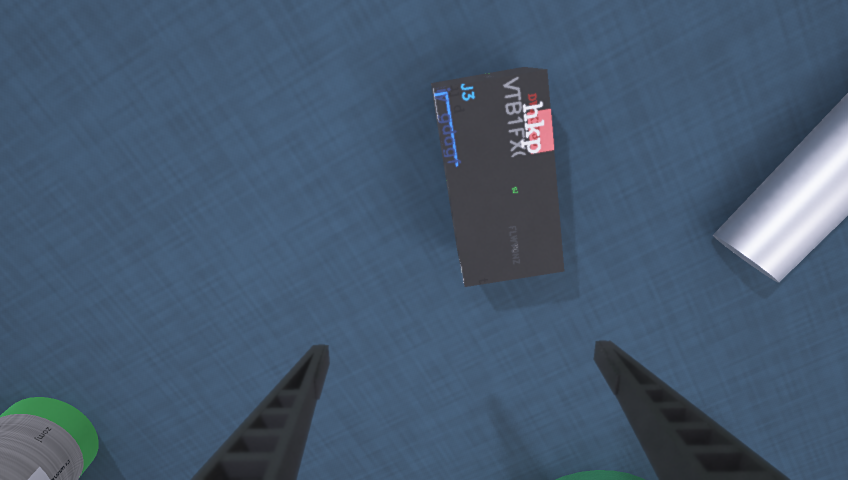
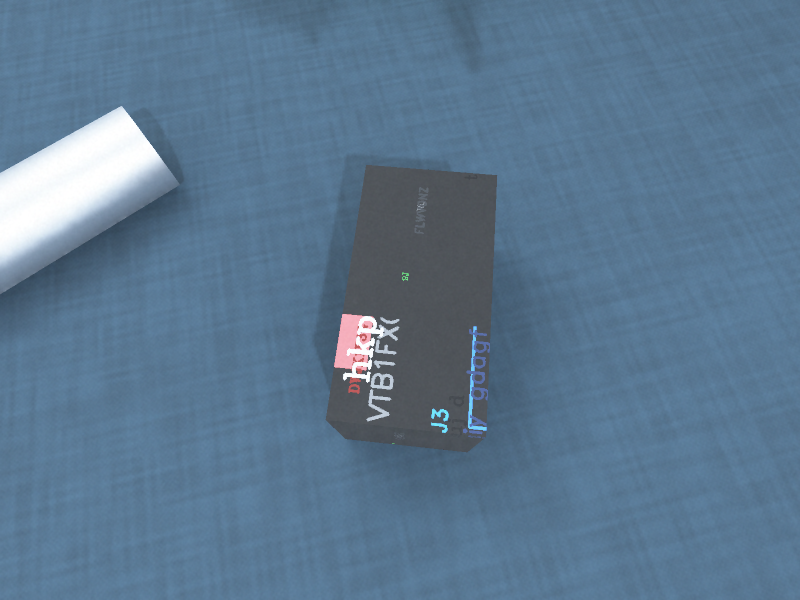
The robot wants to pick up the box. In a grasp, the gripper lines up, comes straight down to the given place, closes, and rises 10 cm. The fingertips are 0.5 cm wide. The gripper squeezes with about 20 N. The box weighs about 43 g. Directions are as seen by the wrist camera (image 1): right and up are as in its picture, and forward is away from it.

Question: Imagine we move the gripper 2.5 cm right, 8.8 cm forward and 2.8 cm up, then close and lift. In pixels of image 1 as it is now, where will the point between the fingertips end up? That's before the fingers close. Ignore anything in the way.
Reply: (507, 240)

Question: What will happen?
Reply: The fingers miss it, and close on air.

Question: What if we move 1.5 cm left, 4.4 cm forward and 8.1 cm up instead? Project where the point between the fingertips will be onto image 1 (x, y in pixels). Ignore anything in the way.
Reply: (407, 79)

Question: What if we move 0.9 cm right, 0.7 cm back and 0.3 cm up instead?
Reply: (500, 346)

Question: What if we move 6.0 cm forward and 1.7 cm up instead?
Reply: (449, 270)

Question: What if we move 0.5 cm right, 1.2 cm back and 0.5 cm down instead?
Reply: (488, 383)
